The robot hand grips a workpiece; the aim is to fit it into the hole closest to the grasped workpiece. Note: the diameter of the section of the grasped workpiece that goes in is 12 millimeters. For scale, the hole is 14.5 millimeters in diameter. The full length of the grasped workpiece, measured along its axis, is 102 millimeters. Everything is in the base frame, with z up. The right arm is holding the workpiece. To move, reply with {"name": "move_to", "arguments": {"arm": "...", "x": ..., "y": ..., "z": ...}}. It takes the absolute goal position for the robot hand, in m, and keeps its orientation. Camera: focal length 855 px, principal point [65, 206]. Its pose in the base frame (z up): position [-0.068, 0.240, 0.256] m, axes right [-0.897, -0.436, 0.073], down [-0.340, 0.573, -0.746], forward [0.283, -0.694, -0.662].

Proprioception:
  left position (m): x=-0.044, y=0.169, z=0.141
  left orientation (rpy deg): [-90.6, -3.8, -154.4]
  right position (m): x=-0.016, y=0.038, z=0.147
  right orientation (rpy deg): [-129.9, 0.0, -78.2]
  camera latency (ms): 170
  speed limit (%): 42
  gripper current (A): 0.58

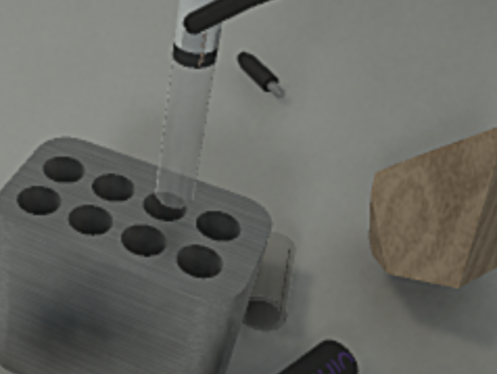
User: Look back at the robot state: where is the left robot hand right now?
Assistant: x=-0.044, y=0.169, z=0.141
